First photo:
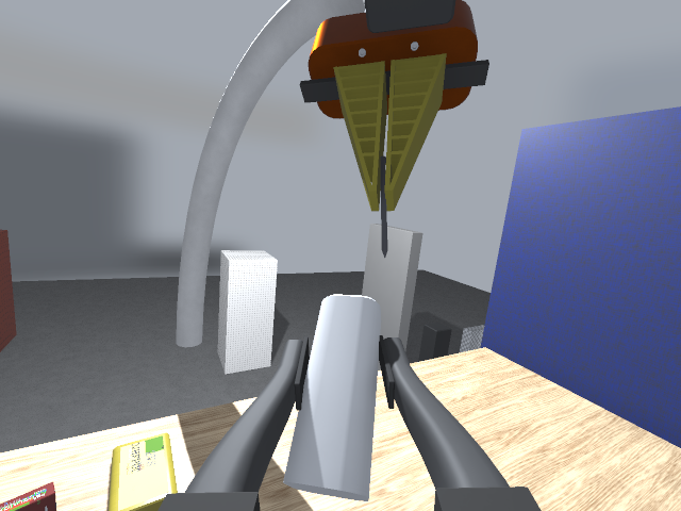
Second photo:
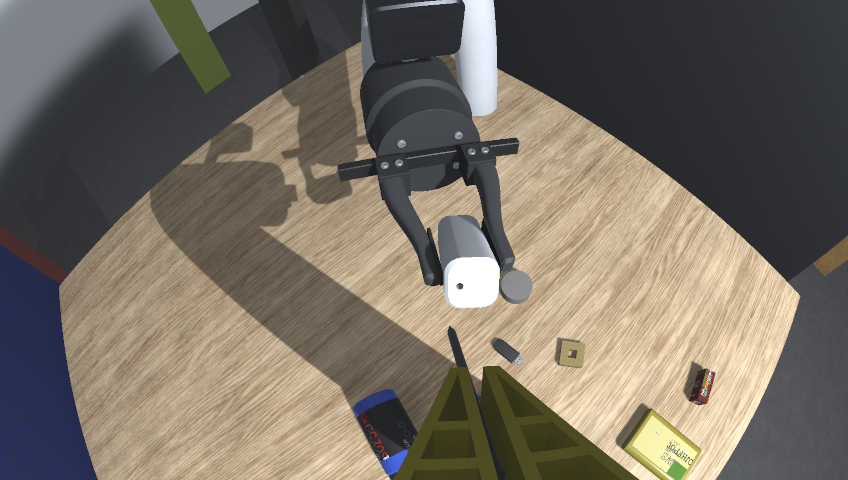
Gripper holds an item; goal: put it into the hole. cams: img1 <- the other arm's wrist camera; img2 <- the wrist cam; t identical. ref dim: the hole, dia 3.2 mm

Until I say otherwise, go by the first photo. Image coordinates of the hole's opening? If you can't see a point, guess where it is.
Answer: [365, 310]
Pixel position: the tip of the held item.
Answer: [384, 257]
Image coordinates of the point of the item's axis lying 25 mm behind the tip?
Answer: [384, 216]
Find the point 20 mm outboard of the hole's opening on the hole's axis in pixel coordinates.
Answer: [369, 272]
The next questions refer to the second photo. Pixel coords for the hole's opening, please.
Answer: [459, 286]
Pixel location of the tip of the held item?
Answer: [449, 326]
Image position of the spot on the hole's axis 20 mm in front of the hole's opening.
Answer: [464, 311]
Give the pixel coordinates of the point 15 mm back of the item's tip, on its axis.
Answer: [456, 348]
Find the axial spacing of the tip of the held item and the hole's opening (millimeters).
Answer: 29.1 mm
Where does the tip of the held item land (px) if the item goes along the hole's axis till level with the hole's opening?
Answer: [444, 287]
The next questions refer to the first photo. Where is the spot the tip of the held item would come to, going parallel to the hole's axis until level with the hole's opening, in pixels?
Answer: [381, 311]
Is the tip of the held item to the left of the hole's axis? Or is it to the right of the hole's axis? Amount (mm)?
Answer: Right, 6.3 mm
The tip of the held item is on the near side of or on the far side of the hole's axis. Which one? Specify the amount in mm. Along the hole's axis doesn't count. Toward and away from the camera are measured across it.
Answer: Near side, 0.4 mm
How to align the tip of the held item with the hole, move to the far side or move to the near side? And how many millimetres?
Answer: Far side, 0.4 mm
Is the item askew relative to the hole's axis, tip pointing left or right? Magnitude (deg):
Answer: Right, 5°
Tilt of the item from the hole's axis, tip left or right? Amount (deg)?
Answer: Right, 5°
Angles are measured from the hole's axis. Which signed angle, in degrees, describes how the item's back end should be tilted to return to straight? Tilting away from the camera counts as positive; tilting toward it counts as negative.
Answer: +7°
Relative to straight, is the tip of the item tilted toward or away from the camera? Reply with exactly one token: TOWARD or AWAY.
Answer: AWAY
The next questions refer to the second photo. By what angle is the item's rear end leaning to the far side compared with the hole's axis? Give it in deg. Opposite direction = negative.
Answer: -6
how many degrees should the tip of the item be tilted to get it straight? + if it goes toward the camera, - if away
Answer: +6°
